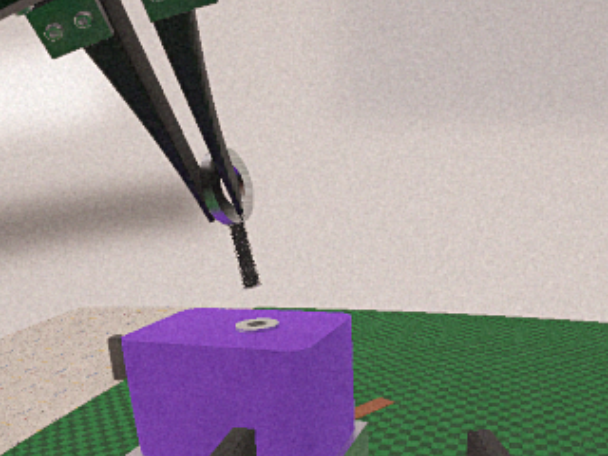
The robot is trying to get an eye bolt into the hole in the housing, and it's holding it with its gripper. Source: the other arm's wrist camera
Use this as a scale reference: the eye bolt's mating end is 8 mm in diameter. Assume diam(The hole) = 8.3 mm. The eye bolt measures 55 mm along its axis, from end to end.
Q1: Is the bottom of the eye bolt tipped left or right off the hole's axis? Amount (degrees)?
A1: Right, 10°

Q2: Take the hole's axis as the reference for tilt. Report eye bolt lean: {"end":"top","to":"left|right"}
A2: {"end":"top","to":"left"}

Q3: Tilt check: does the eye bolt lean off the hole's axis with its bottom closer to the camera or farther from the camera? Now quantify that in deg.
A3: Closer, 4°

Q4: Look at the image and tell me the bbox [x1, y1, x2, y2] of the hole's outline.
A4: [246, 321, 267, 326]

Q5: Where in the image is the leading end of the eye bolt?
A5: (252, 287)

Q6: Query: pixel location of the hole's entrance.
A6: (256, 323)

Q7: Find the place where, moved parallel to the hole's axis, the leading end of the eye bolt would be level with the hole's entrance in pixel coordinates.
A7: (255, 323)

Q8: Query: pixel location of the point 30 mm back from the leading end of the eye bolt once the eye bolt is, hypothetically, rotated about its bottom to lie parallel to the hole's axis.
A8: (247, 208)
